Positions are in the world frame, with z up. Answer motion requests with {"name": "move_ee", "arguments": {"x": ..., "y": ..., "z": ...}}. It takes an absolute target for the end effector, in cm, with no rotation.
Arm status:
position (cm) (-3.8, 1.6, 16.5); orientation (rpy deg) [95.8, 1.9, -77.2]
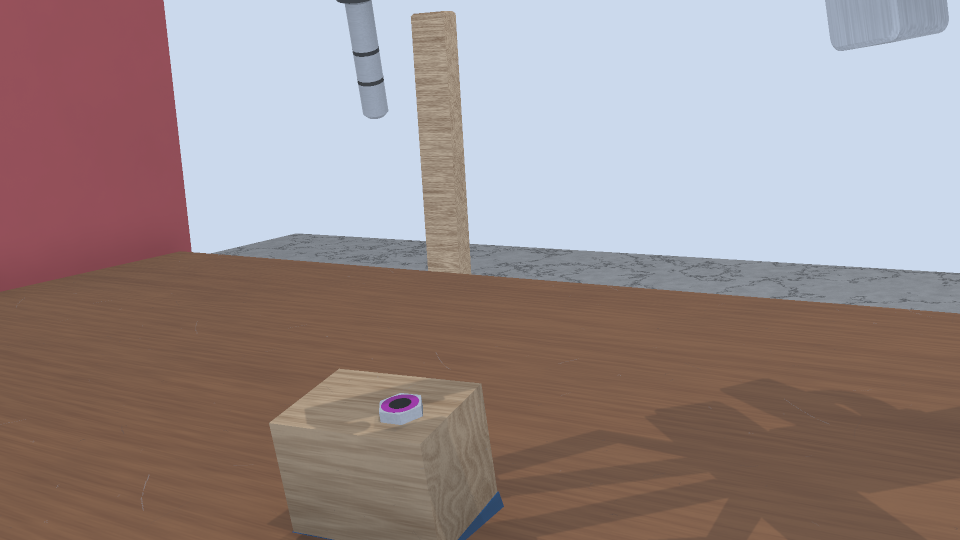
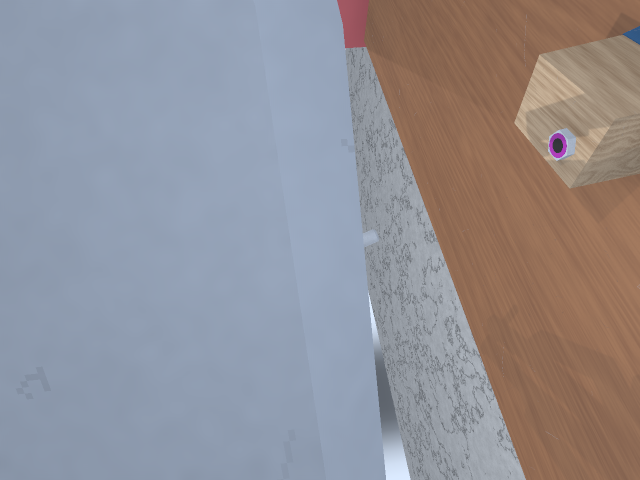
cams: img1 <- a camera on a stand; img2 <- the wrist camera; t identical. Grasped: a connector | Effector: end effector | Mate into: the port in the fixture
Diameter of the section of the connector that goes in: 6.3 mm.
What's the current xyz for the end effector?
(-3.8, 1.6, 16.5)
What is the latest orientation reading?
[95.8, 1.9, -77.2]
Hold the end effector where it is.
{"name": "move_ee", "arguments": {"x": -3.8, "y": 1.6, "z": 16.5}}
